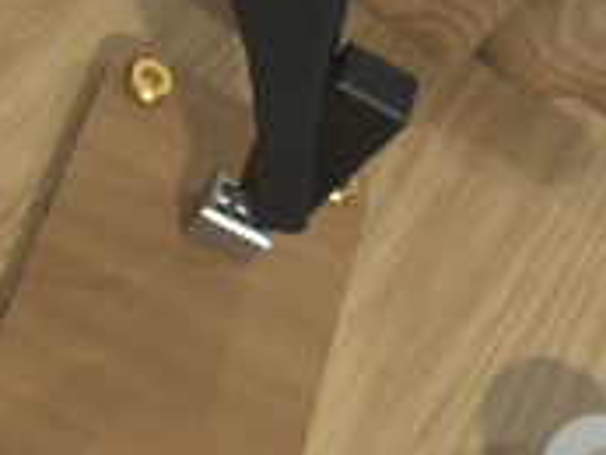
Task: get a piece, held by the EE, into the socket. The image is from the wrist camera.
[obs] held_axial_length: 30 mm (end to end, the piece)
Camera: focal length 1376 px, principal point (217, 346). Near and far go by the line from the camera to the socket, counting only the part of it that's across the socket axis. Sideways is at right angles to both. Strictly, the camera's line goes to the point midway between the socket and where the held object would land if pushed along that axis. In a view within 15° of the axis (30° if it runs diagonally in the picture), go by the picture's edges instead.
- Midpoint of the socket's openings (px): (243, 206)
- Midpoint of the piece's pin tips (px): (252, 209)
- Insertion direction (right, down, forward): [-0.43, 0.37, 0.83]
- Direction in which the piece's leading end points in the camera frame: [-0.42, 0.36, 0.84]
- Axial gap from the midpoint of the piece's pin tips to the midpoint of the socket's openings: 0.2 mm
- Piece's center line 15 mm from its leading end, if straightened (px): (313, 147)
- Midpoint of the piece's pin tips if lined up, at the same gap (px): (244, 205)
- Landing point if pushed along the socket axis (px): (252, 209)

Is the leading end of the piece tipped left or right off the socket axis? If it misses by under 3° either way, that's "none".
none

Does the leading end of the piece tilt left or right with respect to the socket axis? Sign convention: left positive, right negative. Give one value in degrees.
0

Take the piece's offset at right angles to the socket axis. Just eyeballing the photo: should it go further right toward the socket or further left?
It should go further left.

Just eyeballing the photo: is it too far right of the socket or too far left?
It's too far right.

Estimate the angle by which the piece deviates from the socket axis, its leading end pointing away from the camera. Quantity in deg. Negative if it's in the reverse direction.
1

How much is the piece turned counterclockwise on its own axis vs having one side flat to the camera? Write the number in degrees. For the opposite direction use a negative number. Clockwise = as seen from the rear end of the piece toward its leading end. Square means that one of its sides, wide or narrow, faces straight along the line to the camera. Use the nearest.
22
